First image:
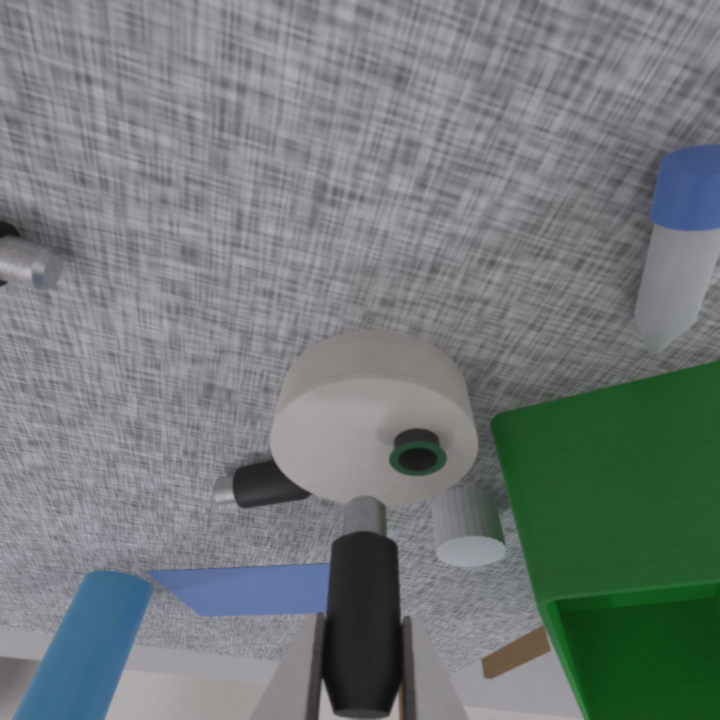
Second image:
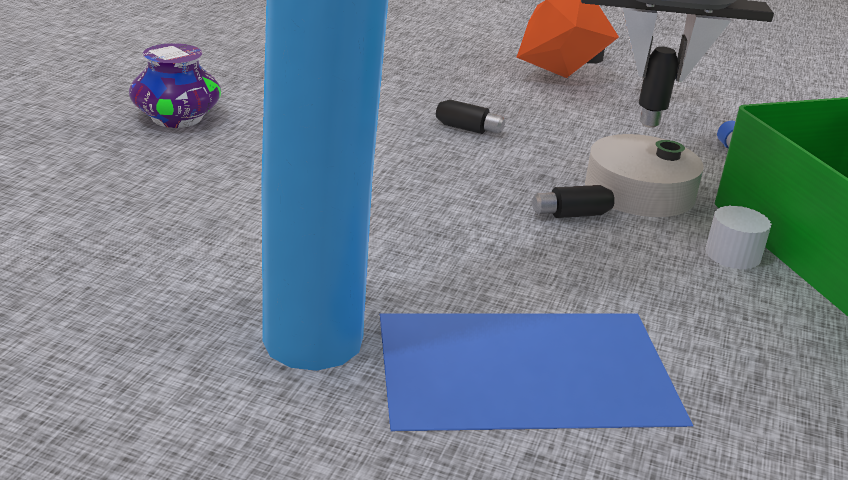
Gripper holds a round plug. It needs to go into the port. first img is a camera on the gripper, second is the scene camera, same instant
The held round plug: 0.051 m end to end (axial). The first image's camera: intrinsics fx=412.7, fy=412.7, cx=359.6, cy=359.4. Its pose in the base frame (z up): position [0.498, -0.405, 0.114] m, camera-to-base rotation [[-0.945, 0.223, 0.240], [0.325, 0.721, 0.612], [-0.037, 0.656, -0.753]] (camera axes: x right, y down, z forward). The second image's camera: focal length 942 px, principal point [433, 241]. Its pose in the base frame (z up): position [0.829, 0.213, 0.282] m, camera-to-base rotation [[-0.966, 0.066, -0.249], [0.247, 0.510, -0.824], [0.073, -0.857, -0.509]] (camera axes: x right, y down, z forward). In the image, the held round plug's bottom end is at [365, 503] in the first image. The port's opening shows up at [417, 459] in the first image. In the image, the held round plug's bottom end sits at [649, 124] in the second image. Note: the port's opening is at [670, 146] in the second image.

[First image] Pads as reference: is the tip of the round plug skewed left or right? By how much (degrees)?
0.5° left
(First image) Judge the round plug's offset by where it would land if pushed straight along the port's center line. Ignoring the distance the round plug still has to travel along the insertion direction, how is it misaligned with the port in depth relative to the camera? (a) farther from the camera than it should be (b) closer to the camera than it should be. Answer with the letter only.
a
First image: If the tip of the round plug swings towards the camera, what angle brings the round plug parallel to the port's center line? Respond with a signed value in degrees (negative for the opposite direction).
-0.6
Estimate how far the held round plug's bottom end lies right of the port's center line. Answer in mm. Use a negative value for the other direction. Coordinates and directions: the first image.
-17
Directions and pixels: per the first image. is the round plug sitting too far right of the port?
no
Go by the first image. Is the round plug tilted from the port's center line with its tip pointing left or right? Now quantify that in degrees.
0.5° left
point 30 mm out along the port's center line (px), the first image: [425, 549]
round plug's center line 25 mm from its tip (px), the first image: [363, 589]
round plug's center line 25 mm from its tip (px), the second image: [657, 88]
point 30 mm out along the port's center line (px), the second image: [679, 103]
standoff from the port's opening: 15 mm
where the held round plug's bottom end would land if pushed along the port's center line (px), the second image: [644, 145]
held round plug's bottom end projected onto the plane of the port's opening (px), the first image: [366, 463]
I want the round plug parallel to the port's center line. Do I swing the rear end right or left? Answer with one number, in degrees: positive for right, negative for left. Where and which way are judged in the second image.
-0.6
